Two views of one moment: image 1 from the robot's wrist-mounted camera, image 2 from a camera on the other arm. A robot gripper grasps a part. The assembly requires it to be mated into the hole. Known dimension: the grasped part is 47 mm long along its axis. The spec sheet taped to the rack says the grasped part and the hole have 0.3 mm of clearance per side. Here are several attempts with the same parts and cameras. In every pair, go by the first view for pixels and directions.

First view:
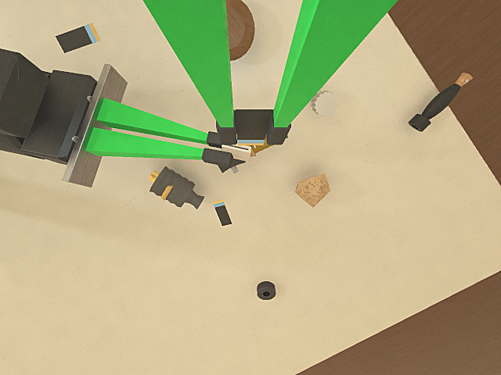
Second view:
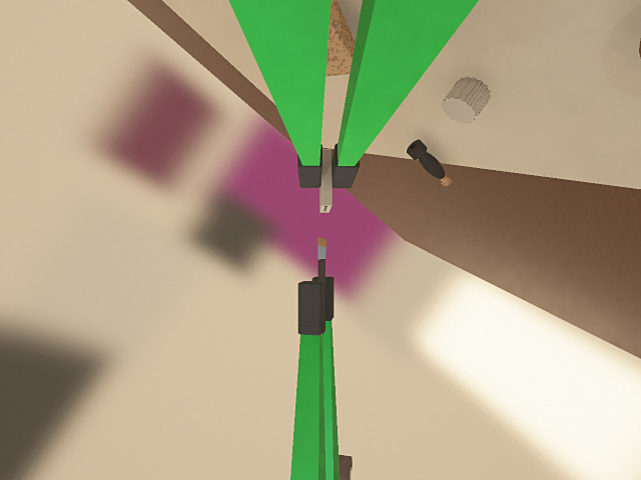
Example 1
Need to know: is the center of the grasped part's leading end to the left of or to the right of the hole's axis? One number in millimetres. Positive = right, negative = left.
9
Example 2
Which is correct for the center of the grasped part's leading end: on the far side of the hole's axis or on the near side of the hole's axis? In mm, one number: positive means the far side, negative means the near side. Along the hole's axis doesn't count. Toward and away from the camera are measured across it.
-3
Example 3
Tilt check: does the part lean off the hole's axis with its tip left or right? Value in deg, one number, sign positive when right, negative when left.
0
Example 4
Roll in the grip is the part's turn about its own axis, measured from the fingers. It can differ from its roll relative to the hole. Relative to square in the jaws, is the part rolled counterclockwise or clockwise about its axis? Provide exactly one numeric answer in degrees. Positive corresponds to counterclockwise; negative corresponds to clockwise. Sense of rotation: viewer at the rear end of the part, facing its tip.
0

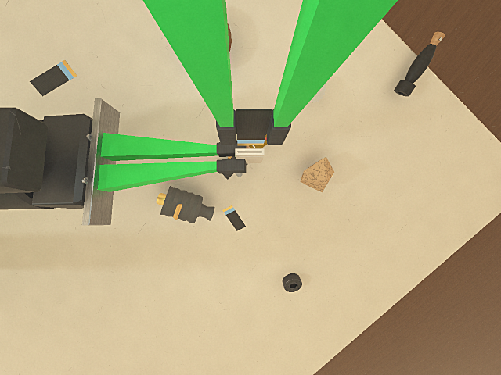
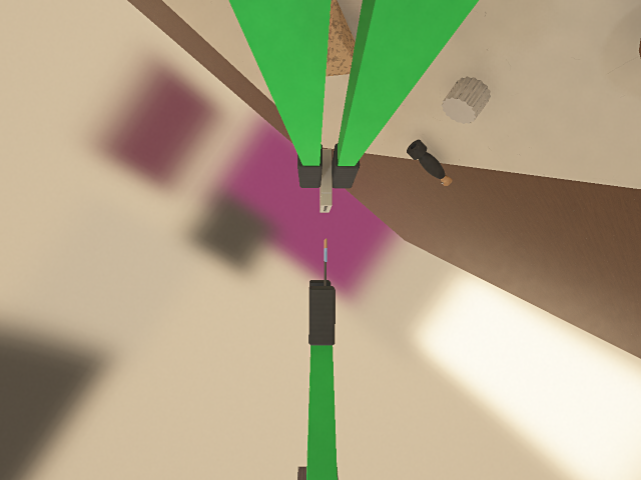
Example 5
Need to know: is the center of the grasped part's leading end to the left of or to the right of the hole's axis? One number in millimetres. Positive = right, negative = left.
0
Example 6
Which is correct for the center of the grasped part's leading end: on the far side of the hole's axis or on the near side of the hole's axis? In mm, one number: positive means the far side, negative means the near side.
0
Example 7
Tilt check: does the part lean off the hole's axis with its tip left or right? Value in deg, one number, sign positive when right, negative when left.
0
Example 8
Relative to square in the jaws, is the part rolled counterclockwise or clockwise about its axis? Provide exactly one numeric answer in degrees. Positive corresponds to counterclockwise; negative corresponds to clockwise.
0

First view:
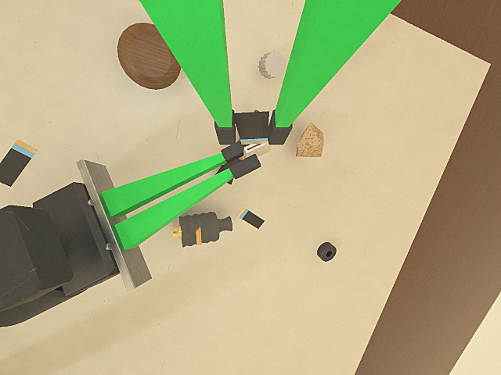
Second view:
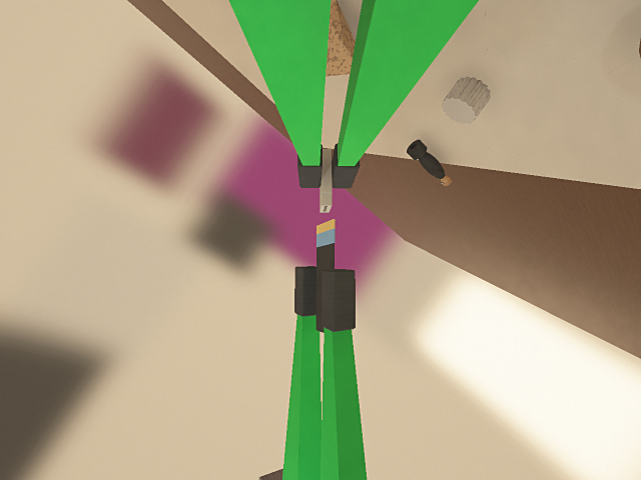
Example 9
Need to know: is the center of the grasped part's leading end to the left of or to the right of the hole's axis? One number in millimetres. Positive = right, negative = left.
-3
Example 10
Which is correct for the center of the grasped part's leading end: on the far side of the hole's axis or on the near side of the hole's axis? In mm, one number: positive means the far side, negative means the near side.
-3
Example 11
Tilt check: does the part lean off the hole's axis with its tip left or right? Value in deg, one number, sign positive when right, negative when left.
5
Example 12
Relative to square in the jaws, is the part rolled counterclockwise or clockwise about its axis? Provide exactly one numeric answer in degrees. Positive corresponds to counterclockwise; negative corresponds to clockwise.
1

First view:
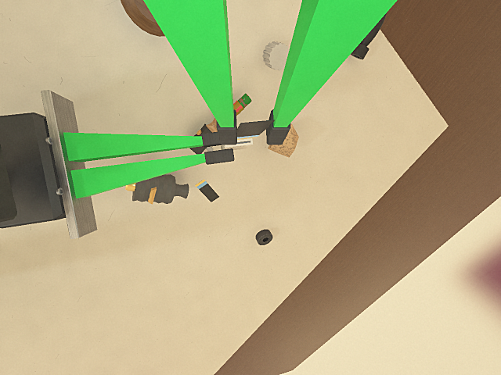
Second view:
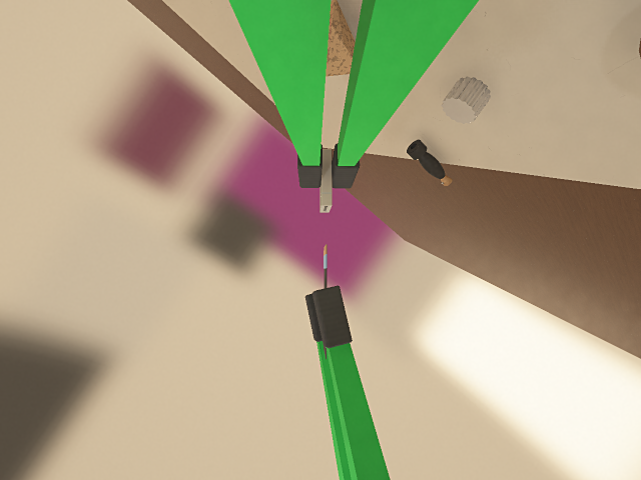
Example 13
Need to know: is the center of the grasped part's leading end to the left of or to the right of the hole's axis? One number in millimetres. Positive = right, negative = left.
0
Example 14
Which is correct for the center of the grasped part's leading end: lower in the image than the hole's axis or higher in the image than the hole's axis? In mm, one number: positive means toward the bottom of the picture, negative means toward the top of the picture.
0
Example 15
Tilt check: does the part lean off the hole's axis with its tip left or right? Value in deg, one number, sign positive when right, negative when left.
4
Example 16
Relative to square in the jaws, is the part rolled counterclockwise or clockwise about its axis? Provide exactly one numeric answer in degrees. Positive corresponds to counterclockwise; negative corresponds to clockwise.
7

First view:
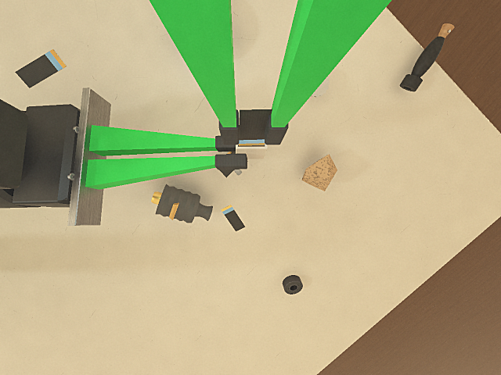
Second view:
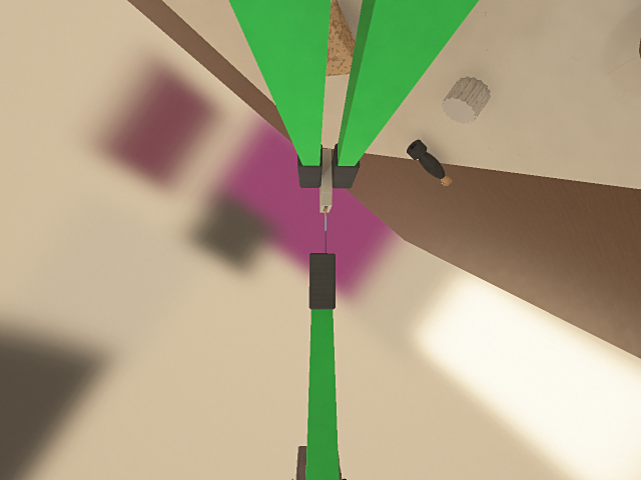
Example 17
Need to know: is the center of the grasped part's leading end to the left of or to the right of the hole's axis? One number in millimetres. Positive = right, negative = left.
0
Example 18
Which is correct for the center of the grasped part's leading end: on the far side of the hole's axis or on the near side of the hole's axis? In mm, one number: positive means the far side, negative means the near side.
0
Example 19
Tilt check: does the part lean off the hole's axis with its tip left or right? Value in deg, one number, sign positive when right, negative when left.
-1
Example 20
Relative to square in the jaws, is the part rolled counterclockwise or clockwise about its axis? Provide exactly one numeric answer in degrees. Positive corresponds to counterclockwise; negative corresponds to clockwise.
2
